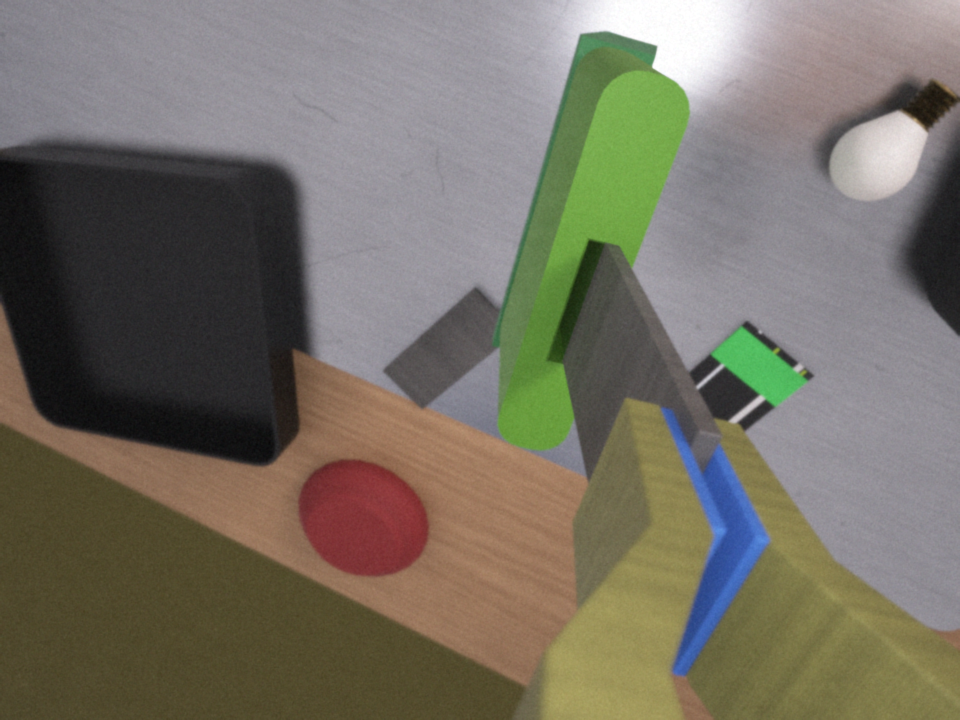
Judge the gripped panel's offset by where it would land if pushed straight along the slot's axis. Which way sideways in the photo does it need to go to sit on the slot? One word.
left
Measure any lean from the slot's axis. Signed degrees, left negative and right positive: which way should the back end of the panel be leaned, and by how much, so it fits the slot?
-2°
